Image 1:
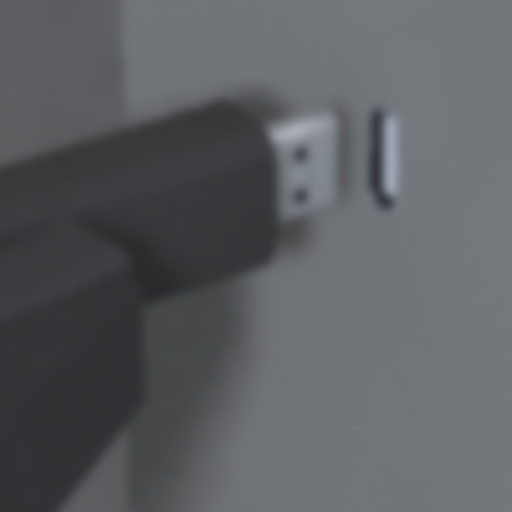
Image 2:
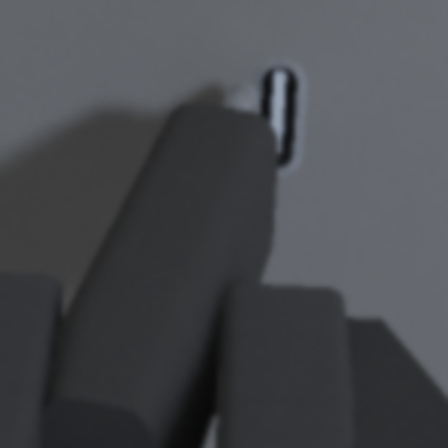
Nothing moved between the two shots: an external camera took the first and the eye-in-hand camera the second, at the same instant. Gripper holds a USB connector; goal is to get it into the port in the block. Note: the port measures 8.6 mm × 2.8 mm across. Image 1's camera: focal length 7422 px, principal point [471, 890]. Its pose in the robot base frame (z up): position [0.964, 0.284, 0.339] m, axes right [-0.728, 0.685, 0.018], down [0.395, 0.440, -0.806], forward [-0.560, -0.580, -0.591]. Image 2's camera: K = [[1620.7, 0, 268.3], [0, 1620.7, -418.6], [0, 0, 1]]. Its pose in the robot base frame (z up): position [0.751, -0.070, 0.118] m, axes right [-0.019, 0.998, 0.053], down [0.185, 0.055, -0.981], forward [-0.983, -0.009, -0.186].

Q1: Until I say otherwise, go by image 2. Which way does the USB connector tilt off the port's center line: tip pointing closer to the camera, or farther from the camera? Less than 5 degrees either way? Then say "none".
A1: none

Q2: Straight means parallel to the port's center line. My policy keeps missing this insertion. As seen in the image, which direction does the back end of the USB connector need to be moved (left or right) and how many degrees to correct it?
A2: Right, 11 degrees

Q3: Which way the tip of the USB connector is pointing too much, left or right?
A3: It points too much to the right.

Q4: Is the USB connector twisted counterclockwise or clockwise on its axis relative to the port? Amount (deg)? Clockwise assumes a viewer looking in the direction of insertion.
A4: 0 degrees

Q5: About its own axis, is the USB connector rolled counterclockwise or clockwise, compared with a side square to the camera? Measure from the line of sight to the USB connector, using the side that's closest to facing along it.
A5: Counterclockwise

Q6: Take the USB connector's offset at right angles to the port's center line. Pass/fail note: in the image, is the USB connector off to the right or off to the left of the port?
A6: Off to the left

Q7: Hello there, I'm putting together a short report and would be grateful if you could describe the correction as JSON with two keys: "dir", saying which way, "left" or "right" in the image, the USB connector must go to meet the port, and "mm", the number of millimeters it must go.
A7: {"dir": "right", "mm": 3}

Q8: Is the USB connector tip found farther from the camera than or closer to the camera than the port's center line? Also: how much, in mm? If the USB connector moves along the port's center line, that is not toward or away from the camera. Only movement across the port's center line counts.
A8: 0 mm
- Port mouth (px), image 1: [382, 159]
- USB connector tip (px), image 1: [330, 155]
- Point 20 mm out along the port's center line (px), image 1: [187, 254]
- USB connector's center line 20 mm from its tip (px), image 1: [100, 227]
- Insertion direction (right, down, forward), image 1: [0.71, -0.40, 0.57]
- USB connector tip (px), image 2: [242, 131]
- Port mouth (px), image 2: [277, 117]
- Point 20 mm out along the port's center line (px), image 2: [280, 275]
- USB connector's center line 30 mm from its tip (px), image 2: [131, 392]
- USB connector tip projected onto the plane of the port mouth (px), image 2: [242, 112]
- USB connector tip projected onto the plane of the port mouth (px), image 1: [357, 142]

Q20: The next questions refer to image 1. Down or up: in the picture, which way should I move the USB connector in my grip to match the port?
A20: down

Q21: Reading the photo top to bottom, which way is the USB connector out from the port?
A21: Toward the top

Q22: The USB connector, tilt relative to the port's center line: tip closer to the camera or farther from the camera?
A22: Closer

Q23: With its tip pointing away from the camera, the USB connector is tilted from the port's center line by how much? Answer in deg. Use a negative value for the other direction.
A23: -9
